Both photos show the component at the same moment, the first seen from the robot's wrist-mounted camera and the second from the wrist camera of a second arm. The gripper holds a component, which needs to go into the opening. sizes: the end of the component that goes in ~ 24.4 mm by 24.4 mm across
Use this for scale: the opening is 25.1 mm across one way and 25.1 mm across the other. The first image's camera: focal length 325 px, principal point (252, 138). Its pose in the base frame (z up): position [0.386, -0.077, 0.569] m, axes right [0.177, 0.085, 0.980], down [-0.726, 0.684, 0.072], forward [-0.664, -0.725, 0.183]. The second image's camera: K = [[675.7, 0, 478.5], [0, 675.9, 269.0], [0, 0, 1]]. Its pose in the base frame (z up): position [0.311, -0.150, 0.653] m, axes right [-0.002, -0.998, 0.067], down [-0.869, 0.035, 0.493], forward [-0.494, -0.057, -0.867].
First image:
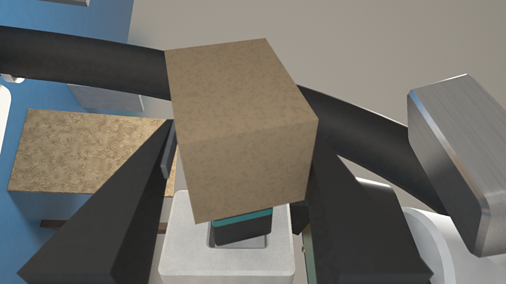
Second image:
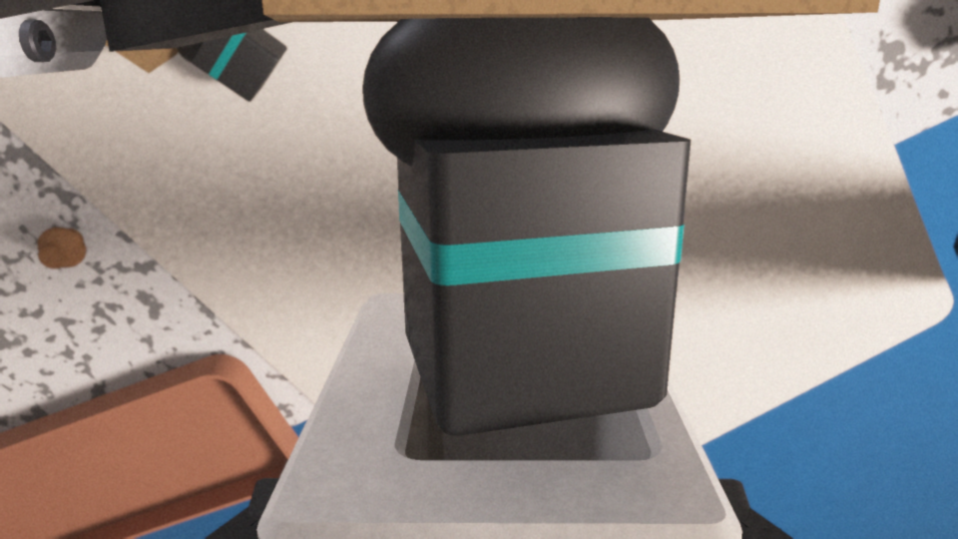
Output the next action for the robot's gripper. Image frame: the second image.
Turn the component 15 degrees clockwise, as seen from its tail end. Then slide it straight in.
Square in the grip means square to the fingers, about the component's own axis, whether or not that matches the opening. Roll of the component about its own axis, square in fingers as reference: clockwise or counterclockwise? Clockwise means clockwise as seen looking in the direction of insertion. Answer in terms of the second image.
counterclockwise
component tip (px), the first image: (238, 217)
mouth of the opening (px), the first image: (238, 220)
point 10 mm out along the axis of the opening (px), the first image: (238, 208)
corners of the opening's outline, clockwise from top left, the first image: (213, 198), (265, 198), (267, 246), (208, 246)
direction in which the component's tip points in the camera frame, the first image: [0.00, 0.73, 0.68]
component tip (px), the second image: (523, 368)
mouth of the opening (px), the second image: (523, 390)
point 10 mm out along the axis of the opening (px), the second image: (524, 311)
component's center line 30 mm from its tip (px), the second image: (527, 102)
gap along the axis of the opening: 2.7 mm
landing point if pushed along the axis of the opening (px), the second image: (523, 389)
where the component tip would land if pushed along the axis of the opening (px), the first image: (238, 220)
